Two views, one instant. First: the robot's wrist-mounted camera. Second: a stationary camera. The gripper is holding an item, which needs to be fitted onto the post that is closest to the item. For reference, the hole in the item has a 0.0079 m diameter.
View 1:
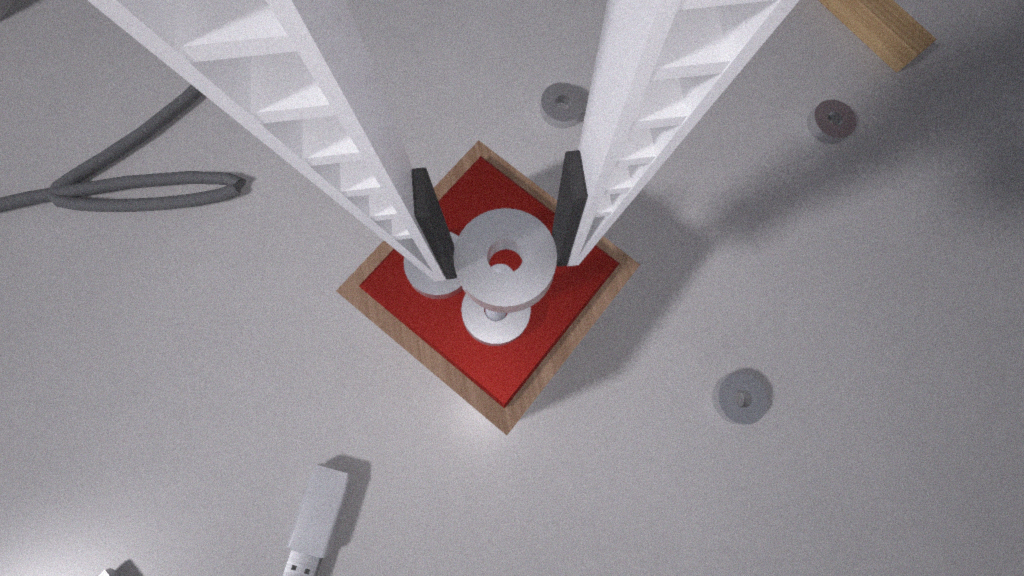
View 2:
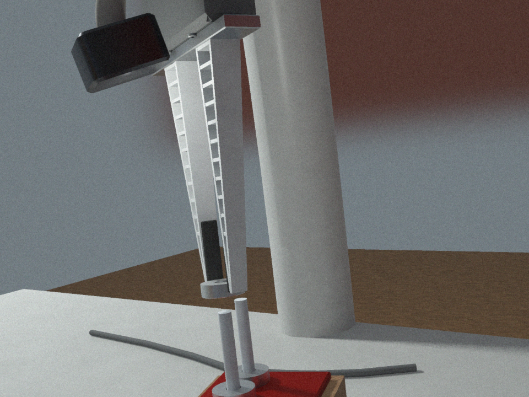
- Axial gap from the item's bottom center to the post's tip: 9.1 mm
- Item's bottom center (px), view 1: [506, 265]
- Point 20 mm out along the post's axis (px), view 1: [503, 252]
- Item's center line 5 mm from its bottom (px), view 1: [505, 258]
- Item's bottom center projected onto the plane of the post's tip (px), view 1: [504, 276]
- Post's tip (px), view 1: [500, 277]
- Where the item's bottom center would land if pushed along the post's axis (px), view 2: [225, 312]
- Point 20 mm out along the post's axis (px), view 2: [219, 273]
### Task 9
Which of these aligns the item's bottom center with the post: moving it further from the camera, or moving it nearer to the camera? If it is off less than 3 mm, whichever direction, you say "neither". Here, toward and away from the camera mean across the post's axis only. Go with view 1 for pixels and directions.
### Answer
neither
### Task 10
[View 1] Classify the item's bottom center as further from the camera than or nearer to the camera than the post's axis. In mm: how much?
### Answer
Further, 0.5 mm
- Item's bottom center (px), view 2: [223, 294]
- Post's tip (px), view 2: [224, 311]
